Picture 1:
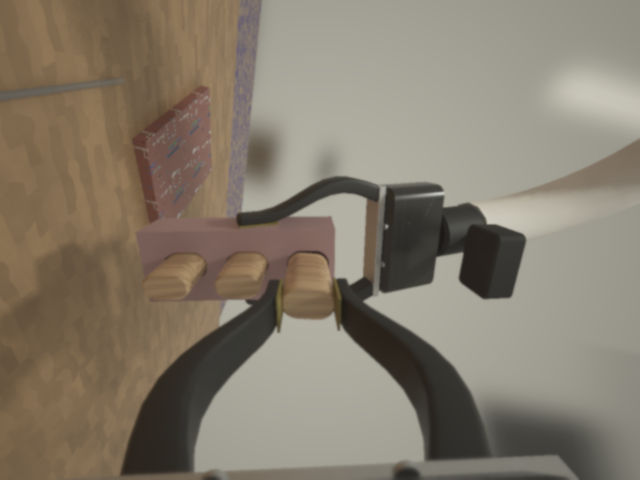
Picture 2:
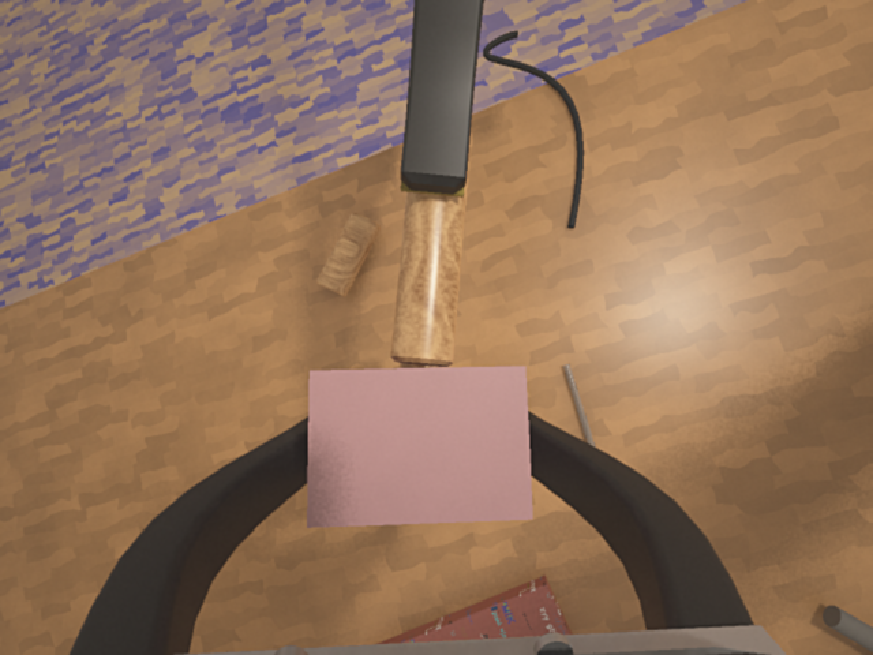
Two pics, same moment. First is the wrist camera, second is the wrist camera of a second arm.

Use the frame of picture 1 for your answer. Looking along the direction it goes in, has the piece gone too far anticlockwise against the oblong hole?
No

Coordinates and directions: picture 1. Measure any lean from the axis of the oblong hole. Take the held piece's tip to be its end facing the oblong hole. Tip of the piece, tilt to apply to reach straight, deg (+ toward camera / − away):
6°

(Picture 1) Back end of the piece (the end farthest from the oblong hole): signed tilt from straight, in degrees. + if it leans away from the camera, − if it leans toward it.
-6°

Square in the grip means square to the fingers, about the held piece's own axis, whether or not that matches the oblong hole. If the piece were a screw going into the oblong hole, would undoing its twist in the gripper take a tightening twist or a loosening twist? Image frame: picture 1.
It would take a loosening twist of 6 degrees.

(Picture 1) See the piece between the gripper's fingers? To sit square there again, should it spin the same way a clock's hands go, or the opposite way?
It should spin the opposite way to a clock's hands, by 6°.

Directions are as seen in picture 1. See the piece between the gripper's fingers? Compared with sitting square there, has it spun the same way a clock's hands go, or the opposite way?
It has spun the same way as a clock's hands, by 6°.
